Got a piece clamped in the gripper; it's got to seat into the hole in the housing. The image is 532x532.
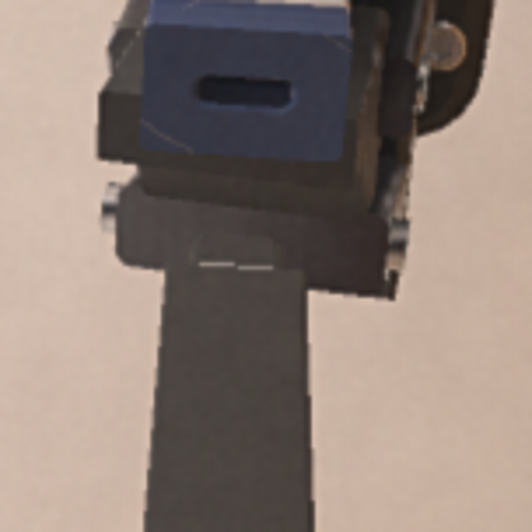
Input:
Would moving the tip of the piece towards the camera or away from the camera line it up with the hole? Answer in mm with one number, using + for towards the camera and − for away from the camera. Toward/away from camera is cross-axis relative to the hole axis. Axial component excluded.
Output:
+5
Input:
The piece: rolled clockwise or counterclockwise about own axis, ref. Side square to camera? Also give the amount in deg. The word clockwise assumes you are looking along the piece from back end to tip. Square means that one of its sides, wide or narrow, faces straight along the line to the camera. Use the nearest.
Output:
Clockwise, 1°
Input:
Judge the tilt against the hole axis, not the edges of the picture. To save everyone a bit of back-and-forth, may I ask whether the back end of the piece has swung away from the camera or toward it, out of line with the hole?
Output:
Away
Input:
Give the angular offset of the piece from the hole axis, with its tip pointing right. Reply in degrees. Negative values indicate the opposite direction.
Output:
-1
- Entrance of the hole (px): [244, 93]
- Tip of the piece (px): [235, 240]
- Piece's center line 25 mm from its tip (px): [228, 525]
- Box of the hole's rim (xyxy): [195, 77, 293, 109]
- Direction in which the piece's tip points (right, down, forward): [0.05, -0.66, 0.75]
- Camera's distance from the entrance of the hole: 15.0 cm
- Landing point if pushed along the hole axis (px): [239, 164]
